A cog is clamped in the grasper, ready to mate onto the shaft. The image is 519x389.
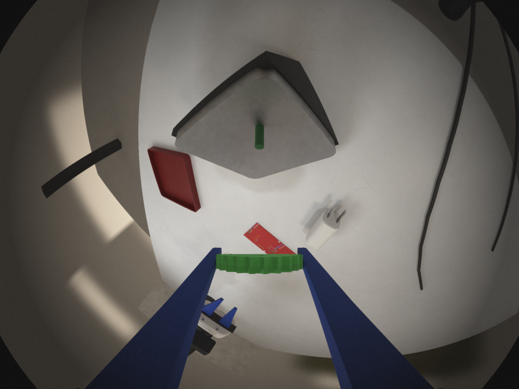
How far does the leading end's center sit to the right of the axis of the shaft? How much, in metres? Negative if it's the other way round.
0.0002
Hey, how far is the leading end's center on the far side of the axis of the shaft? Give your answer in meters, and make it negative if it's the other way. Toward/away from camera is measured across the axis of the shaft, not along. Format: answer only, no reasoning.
0.0000
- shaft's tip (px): (259, 147)
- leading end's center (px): (259, 255)
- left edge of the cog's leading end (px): (221, 254)
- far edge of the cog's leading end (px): (259, 254)
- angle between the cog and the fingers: 61 degrees
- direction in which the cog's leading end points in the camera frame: [0.00, -0.96, 0.29]
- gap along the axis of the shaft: 0.0677 m
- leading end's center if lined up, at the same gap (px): (259, 255)
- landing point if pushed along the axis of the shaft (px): (259, 147)
